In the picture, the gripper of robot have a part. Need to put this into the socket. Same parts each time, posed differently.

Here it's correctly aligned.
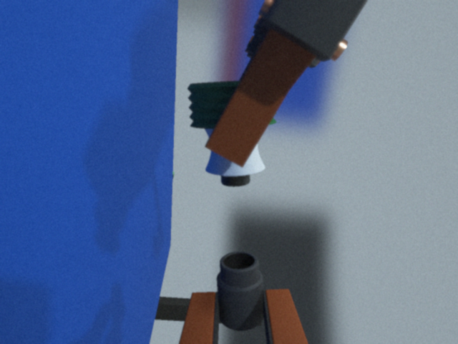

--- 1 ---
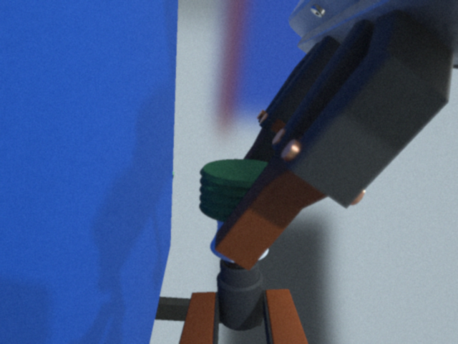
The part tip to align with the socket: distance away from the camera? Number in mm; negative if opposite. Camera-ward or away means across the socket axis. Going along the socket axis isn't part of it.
4.5
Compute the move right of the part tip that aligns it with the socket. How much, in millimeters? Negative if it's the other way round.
0.2
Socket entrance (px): [238, 260]
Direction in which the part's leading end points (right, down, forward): [-0.04, 0.96, 0.28]

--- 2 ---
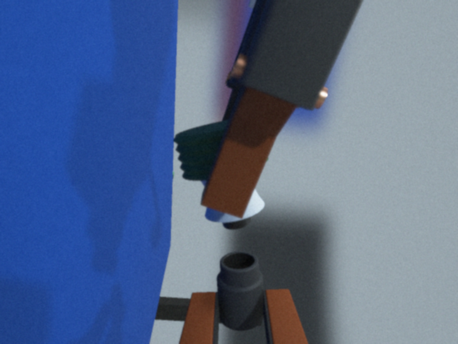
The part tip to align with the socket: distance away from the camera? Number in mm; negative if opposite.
5.3
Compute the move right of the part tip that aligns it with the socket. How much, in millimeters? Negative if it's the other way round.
-0.1
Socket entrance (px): [238, 260]
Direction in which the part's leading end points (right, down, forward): [0.20, 0.95, 0.25]

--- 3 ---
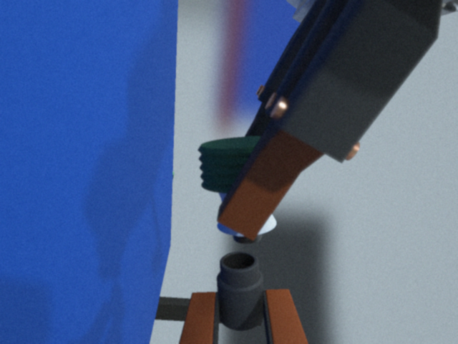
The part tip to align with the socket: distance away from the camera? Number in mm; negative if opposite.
4.3
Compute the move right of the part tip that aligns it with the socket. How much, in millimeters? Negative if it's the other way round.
-3.3
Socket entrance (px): [238, 260]
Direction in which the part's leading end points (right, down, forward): [0.08, 0.97, 0.23]

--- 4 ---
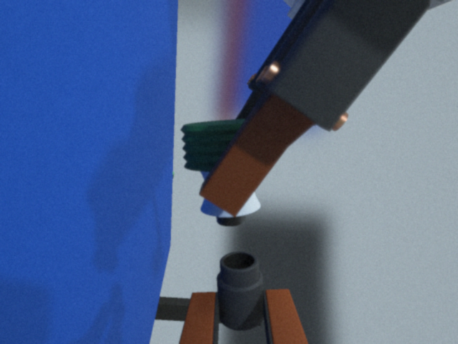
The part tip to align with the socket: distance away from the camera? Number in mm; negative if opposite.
4.7
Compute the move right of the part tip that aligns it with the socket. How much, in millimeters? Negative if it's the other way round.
2.0
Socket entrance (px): [238, 260]
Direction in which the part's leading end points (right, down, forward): [0.07, 0.98, 0.21]

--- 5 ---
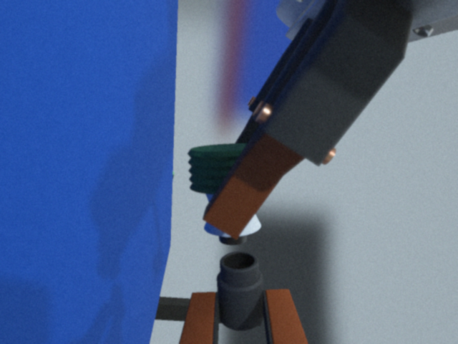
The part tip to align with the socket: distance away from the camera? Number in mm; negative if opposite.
0.9
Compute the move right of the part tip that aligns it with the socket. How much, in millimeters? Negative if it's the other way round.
1.8
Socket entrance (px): [238, 260]
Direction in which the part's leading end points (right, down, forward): [0.05, 0.98, 0.18]

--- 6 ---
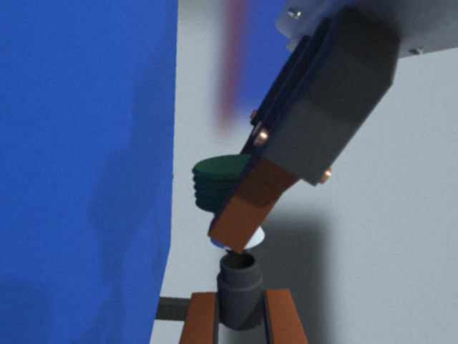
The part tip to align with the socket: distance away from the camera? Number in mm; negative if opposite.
-3.9
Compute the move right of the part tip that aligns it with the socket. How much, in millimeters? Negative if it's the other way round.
0.2
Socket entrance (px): [238, 260]
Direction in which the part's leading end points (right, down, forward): [0.07, 0.96, 0.28]

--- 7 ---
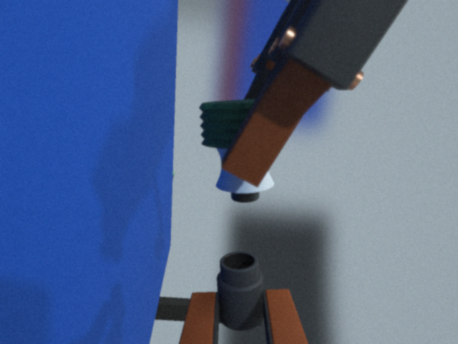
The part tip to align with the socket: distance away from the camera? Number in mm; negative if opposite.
-1.2
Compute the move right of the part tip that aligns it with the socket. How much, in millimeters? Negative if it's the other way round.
-3.1
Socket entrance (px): [238, 260]
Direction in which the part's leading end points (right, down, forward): [0.05, 0.97, 0.26]
